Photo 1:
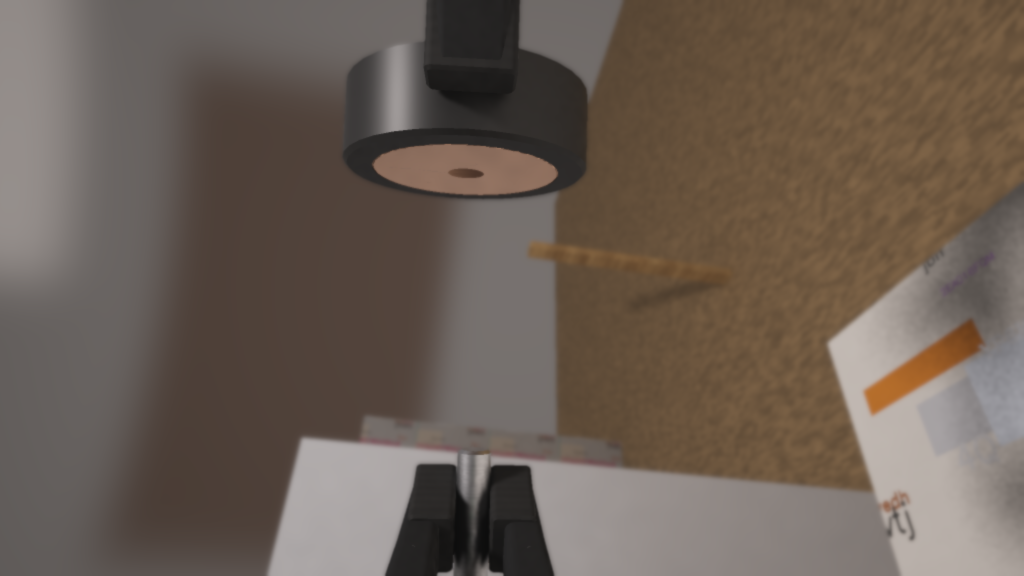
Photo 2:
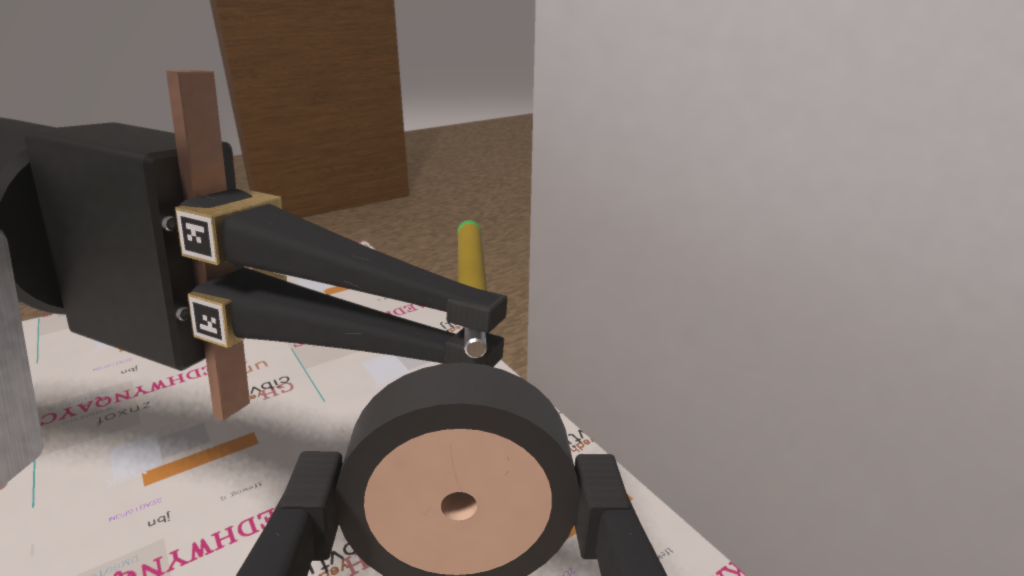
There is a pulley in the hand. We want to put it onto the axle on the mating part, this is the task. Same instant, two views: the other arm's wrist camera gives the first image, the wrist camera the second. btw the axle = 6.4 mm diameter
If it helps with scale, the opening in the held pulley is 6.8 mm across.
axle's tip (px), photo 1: [474, 448]
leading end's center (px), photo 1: [466, 173]
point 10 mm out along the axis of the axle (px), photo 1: [476, 395]
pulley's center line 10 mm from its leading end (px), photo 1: [467, 121]
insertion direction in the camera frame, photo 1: [-0.03, 0.99, -0.10]
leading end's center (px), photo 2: [460, 455]
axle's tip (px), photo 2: [475, 349]
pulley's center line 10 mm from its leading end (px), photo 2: [459, 488]
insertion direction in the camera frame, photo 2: [-0.08, -0.39, 0.92]
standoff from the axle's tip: 52 mm
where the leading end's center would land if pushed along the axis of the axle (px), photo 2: [460, 339]
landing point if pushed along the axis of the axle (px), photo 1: [456, 452]
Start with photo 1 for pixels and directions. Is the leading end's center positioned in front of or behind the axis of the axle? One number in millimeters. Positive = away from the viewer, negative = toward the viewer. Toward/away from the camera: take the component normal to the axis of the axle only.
-5
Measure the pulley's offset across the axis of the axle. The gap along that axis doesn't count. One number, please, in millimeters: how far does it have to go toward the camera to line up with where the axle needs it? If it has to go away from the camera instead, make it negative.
-5 mm
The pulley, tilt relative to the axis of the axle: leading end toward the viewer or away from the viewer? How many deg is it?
away, 1°
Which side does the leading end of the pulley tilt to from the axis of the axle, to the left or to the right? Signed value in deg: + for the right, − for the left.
0
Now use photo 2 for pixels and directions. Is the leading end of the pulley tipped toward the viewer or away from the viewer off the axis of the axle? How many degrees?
0°
